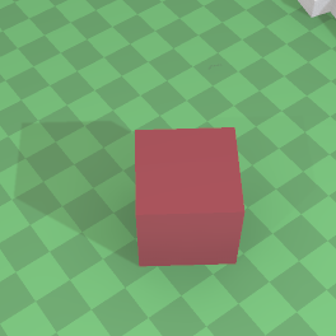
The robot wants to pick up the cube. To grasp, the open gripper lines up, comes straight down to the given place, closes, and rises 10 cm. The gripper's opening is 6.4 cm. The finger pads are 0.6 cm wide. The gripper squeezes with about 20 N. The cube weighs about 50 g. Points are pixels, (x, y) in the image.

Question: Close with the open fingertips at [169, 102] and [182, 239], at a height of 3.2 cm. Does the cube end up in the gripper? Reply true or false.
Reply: true
